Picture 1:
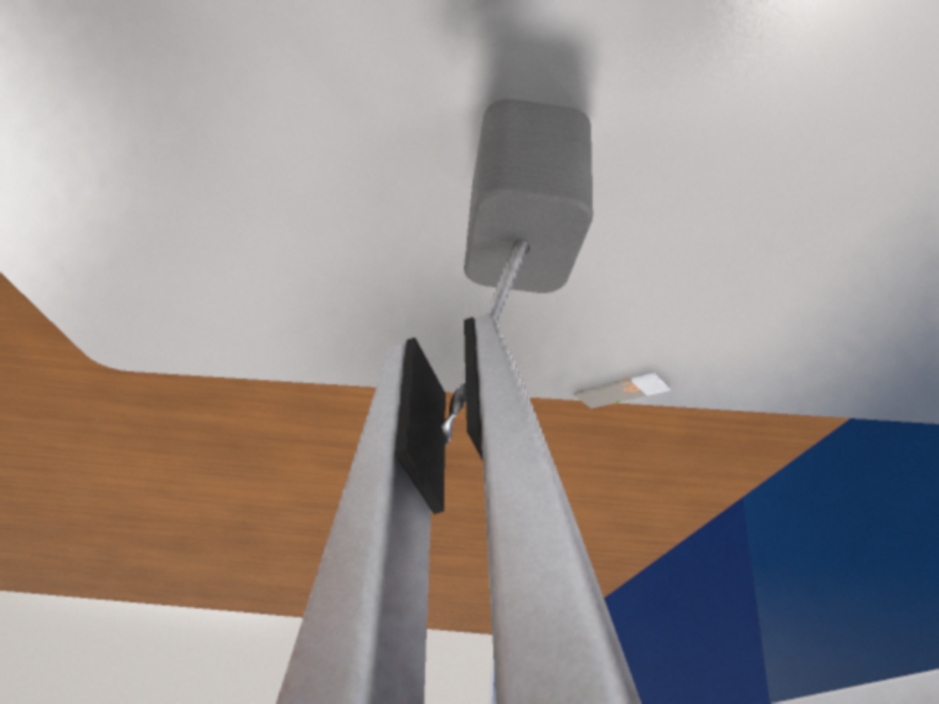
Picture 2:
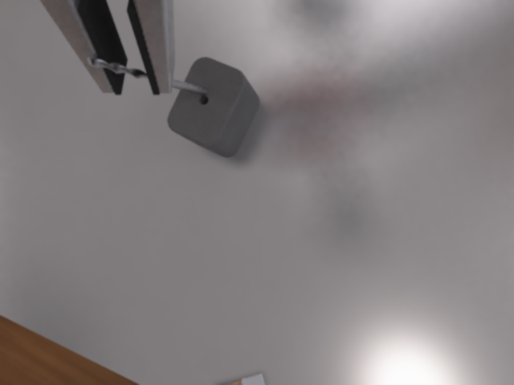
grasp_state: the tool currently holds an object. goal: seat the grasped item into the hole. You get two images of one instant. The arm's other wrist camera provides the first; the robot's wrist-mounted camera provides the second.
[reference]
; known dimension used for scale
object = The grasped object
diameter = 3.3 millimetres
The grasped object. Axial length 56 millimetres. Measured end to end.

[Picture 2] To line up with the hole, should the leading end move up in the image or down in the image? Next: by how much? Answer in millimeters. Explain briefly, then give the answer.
Leading end at [205, 92], hole at [203, 100]
Gap along the axis ≈ 0.6 mm
Pushed straight in, it lands at [206, 92]
Its miss has a component of 7.3 px up in the image
Scale that way ≈ 2.23 px/mm
Offset = 7.3 / 2.23 = 3.3 mm
Answer: down, 3.3 mm
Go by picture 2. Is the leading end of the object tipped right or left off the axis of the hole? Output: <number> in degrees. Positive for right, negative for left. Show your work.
Leading end at [205, 92]
50 mm back along its center line: [106, 65]
If it were straight, that would be at [150, 38]
The difference has a component of 50.1 px left
At about 2.84 px/mm, that's 50.1 / 2.84 = 17.6 mm
Its tail end leans asin(17.6 / 50) = 21° that way, so its leading end points right
Answer: 21
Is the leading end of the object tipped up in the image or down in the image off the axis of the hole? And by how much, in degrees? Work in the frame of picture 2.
up, 6°
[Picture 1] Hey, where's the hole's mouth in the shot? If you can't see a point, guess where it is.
[521, 248]
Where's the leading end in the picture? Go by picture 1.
[522, 241]
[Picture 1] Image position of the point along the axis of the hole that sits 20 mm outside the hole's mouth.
[518, 318]
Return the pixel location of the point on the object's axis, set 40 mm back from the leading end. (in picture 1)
[459, 396]
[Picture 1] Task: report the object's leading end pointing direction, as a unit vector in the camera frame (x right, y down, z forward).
[0.36, -0.90, 0.26]
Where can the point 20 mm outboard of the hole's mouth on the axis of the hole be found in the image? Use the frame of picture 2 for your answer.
[185, 83]
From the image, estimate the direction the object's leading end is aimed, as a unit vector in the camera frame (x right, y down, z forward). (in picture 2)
[0.55, -0.04, 0.84]
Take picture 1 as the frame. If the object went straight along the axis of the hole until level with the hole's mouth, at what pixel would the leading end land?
[522, 239]
